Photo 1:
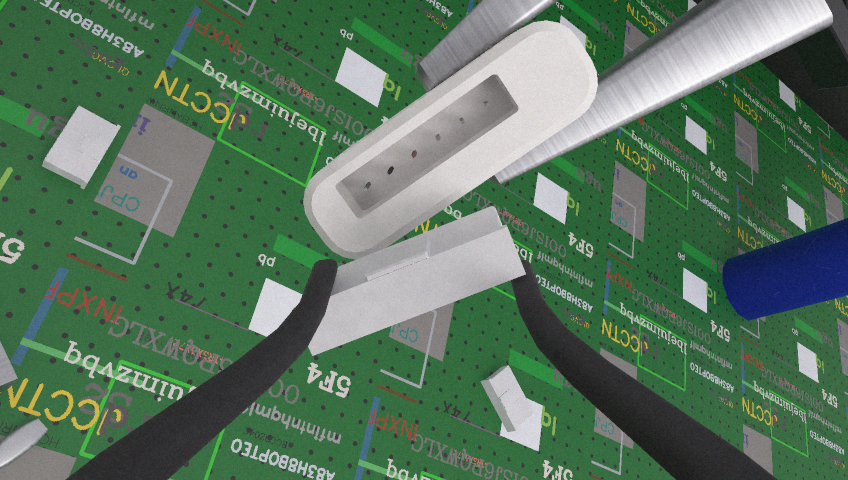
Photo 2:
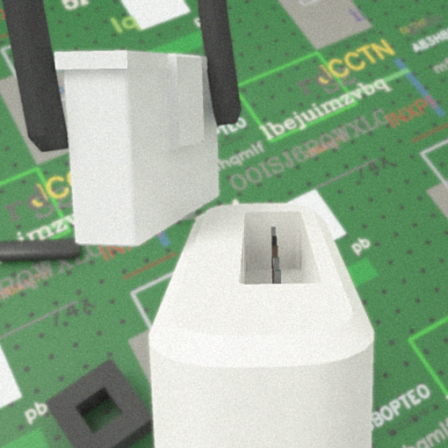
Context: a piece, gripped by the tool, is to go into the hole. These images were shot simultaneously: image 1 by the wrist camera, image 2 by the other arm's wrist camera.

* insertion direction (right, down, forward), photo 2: [0.01, 0.97, 0.23]
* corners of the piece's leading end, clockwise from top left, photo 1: (318,274), (494,204), (509,242), (335,310)
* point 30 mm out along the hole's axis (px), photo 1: (422,166)
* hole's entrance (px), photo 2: (275,240)

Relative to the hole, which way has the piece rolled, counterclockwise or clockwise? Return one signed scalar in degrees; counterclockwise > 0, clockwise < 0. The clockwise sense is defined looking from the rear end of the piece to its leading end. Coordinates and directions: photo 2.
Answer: -12
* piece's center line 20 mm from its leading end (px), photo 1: (408,287)
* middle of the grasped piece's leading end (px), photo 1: (413,258)

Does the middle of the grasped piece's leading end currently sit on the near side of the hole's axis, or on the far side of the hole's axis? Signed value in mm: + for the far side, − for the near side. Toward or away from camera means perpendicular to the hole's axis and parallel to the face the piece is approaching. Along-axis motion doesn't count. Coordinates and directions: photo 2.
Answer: 16.1

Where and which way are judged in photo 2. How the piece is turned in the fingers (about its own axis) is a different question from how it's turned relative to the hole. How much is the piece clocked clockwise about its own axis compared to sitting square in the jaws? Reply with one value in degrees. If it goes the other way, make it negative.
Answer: -22
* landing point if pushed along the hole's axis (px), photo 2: (158,219)
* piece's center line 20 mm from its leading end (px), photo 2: (152,80)
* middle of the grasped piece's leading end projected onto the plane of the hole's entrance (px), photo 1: (413,258)

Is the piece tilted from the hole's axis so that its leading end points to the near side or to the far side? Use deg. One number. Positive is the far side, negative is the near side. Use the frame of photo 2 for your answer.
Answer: -1

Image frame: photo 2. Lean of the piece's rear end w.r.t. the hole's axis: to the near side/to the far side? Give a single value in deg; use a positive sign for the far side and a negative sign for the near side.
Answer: 1
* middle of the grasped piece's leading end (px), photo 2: (158,216)
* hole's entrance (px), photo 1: (425,148)
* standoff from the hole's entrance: 0.4 mm

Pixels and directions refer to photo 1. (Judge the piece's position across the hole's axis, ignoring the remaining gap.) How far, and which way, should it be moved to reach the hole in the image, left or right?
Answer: 2.6 mm right

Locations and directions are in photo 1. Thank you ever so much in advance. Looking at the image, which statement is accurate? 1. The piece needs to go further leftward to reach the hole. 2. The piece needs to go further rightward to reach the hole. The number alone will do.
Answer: 2

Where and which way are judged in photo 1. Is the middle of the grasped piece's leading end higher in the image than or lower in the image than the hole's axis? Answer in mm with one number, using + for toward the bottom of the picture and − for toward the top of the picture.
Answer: 22.6
